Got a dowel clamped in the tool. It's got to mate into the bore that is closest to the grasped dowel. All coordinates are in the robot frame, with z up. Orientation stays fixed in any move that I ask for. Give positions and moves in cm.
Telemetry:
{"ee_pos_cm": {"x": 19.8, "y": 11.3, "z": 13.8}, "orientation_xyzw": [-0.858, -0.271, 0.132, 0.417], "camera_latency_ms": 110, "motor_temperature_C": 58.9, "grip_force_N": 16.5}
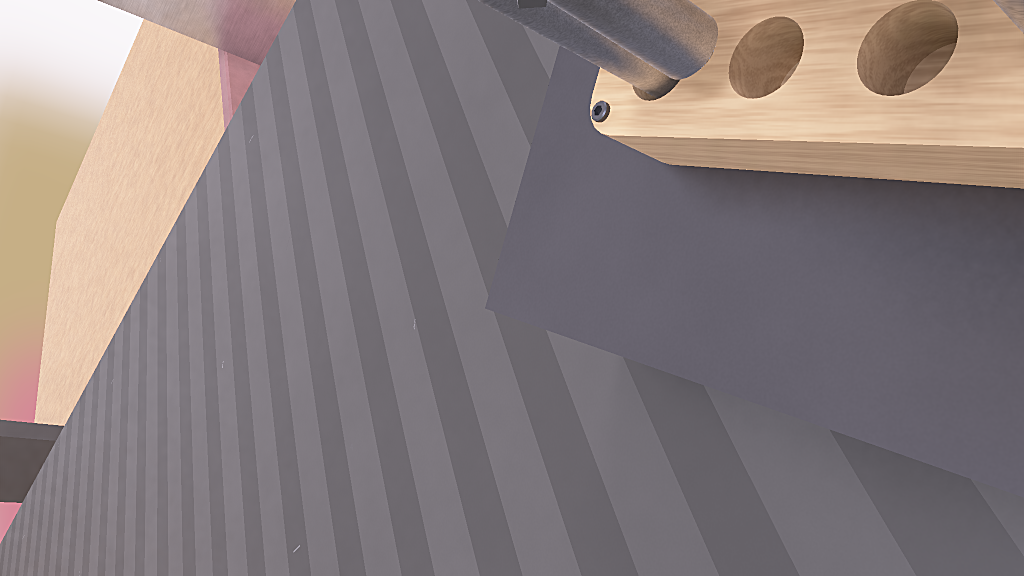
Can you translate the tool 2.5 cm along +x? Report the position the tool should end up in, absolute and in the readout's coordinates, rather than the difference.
{"x": 22.3, "y": 11.3, "z": 13.8}
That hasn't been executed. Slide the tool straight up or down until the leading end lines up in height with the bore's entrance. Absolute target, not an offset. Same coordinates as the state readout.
{"x": 19.8, "y": 11.3, "z": 12.6}
